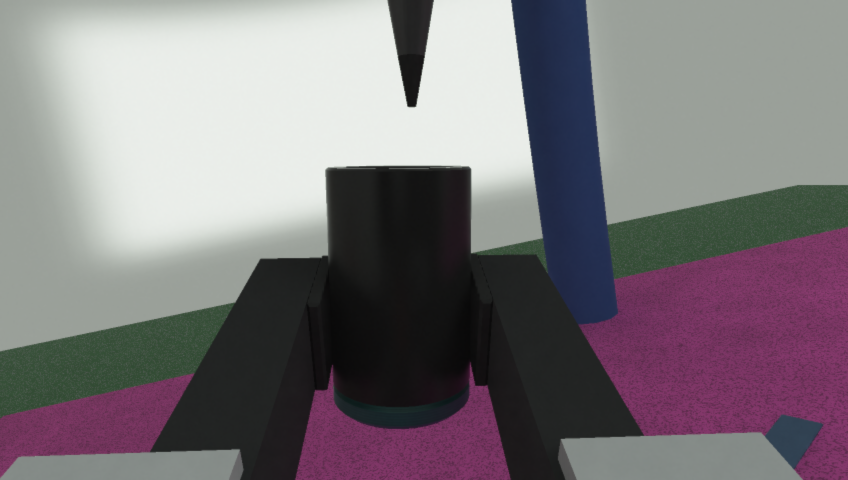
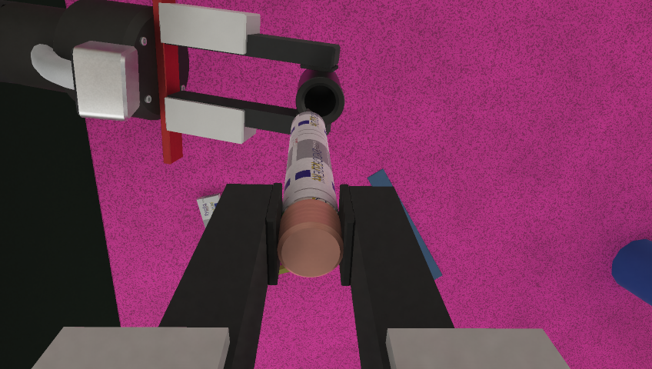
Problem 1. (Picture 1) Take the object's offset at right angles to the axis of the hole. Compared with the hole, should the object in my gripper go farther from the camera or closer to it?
It should go farther from the camera.

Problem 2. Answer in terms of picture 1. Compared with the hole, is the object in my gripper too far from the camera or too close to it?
It's too close to the camera.

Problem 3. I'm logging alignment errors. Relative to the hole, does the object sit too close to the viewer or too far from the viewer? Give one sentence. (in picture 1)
It sits too close to the viewer.

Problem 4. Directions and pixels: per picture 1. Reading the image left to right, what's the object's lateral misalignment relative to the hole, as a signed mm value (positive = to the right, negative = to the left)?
+2.4 mm
